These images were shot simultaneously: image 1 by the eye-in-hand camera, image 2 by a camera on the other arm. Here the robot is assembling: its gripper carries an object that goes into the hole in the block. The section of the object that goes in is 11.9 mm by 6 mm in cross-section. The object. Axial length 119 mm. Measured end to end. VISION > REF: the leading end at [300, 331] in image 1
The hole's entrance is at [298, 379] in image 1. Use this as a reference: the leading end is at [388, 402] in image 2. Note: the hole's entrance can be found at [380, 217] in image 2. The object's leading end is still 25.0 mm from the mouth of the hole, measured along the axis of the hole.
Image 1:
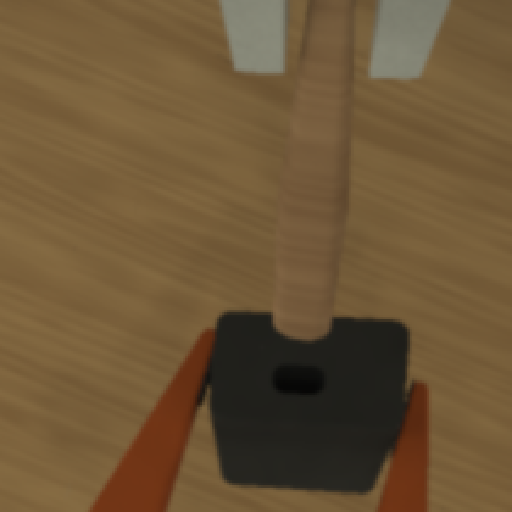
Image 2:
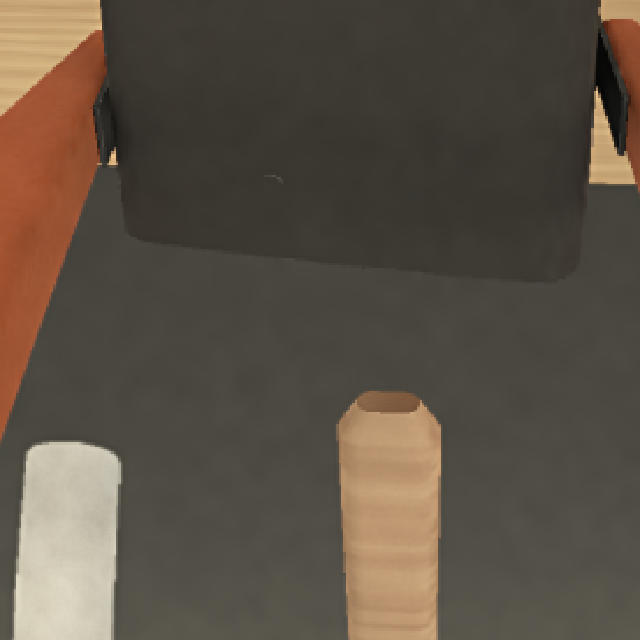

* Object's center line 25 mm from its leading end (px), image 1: [306, 270]
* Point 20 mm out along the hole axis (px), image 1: [301, 347]
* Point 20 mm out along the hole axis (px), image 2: [382, 374]
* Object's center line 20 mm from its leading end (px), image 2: [390, 522]
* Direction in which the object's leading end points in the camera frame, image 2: [-0.02, -0.91, -0.42]
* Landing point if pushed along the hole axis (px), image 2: [386, 210]
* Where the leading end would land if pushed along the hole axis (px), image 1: [297, 373]
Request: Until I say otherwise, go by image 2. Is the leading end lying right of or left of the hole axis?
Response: Right
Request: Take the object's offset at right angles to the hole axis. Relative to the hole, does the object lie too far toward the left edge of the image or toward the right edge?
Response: It lies too far toward the right edge.
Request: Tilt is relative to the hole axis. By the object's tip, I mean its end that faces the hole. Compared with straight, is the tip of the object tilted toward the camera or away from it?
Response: The tip is tilted 3° toward the camera.
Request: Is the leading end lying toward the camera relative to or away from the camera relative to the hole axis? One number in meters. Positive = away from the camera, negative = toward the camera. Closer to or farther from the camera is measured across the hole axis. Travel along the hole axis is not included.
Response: 0.0013
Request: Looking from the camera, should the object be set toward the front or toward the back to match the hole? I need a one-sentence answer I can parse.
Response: It should be set toward the front.
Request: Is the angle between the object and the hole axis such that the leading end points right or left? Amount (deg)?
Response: 0 degrees
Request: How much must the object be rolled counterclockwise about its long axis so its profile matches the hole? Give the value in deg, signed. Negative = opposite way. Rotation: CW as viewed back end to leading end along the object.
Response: 6
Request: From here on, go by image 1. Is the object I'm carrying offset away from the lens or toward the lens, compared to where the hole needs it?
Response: It's offset away from the lens.
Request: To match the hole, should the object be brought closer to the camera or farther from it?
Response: Closer
